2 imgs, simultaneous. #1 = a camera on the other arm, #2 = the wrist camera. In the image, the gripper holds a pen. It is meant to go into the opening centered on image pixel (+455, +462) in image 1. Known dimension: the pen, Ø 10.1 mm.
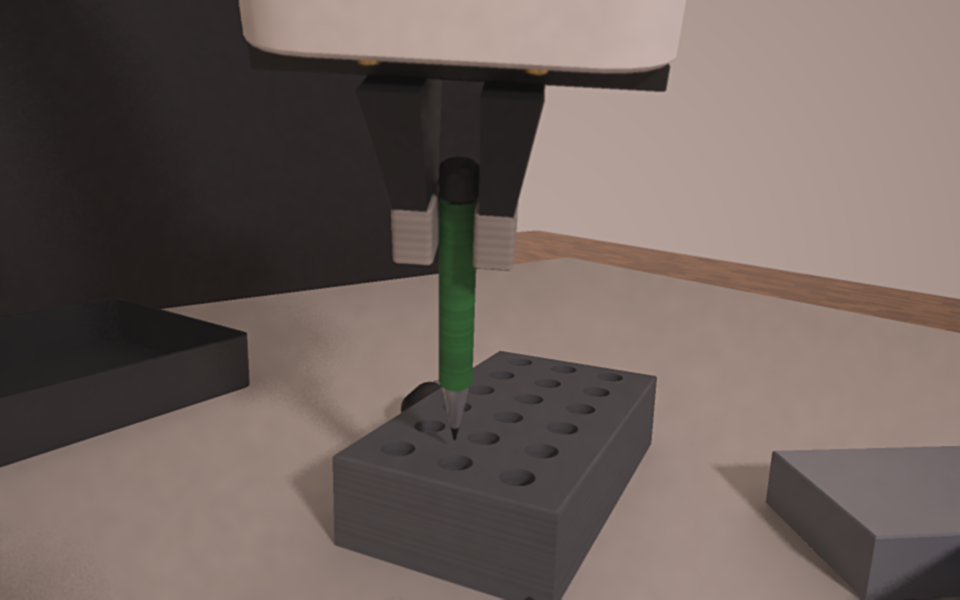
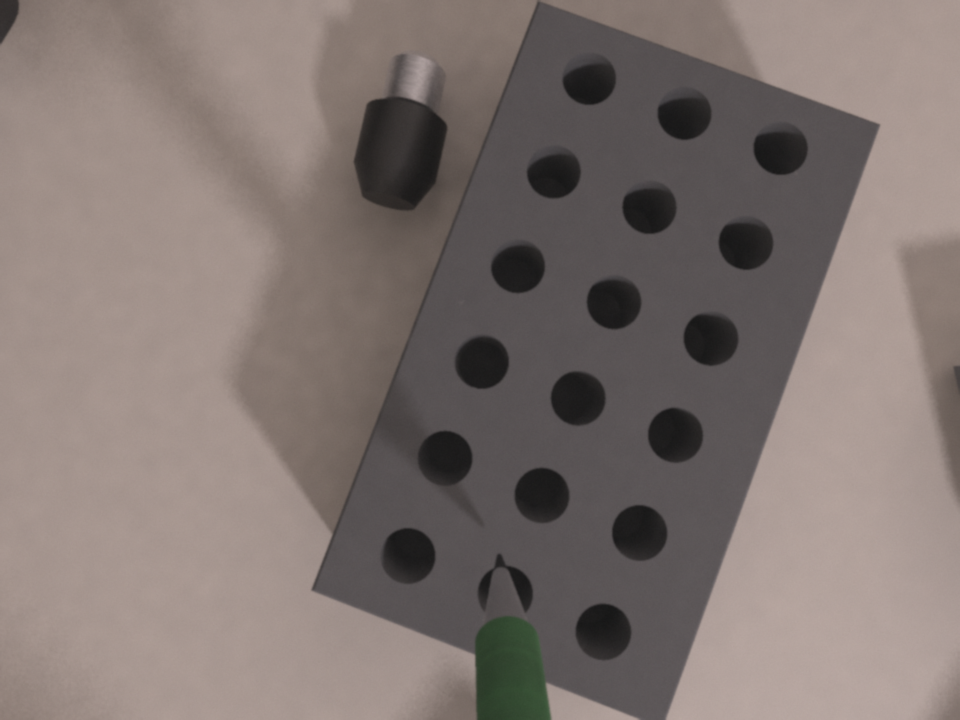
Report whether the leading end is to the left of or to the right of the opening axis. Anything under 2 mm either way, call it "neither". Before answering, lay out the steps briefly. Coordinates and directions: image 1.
Leading end at (454, 439), opening at (455, 462)
Gap along the axis ≈ 3.9 mm
Pushed straight in, it lands at (454, 450)
Its miss has a component of 1.1 px left
Scale that way ≈ 3.22 px/mm
Offset = 1.1 / 3.22 = 0.3 mm
So: neither
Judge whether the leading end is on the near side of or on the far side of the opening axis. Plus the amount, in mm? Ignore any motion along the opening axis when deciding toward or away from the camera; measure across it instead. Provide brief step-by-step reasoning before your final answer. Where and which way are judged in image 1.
Image 1: leading end at (454, 439), opening at (455, 462)
Image 2: leading end at (499, 555), opening at (505, 593)
Let g be the gap along the axis, d the offset away from image 1's camera, and s the offset to the right in image 1
s ≈ -0.3 mm
In image 1 it looks 7.1 mm out along the axis: 0.9 g + 0.44 d = 7.1
In image 2 it looks -6.9 mm out along the axis: 0.29 g - 0.96 d - 0.02 s = -6.9
Solving: g = 3.8 mm, d = 8.3 mm
So: far side, 8.3 mm
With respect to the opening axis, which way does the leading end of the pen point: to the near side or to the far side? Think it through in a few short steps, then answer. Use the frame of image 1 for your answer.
If it were straight, the pen would be seen about 66° from end-on
It's seen about 46° from end-on
Its tail end leans 66 - 46 = 20° to the near side, so its leading end points to the far side
So: far side
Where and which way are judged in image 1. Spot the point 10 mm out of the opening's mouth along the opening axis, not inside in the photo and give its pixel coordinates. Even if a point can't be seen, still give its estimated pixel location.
(455, 431)
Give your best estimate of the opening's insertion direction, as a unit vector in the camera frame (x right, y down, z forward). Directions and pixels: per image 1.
[-0.03, 0.97, 0.22]
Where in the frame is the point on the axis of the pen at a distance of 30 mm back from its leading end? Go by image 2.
(509, 673)
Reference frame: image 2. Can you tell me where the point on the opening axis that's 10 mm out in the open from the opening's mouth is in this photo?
(506, 610)
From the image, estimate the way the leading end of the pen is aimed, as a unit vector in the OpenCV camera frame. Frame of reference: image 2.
[-0.02, -0.29, 0.96]
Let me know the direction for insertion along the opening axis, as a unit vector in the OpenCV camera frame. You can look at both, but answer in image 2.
[0.01, 0.04, 1.00]
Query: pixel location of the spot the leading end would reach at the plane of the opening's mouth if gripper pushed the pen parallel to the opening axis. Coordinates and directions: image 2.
(498, 550)
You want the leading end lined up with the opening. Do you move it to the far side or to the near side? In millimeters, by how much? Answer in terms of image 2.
far side, 8.3 mm
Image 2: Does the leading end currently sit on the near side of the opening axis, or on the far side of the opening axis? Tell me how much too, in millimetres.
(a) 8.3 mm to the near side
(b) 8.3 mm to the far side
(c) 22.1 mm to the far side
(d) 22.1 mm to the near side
a
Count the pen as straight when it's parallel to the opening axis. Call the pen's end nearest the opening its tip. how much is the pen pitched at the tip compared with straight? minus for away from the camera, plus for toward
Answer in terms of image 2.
+20°
